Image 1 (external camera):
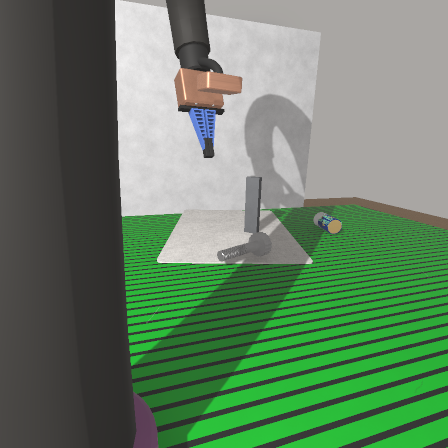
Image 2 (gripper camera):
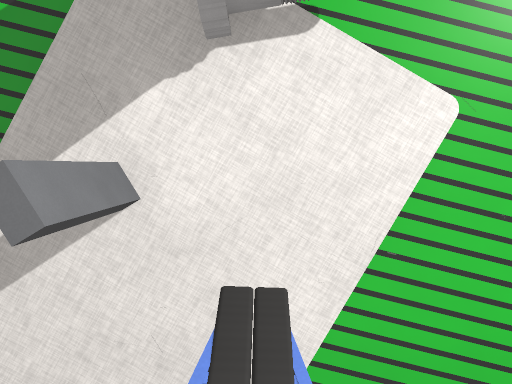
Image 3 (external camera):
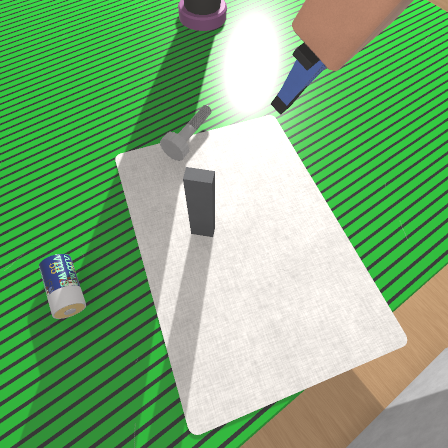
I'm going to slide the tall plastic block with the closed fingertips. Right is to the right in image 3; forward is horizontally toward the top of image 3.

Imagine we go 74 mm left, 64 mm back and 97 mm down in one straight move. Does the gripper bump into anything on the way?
Yes
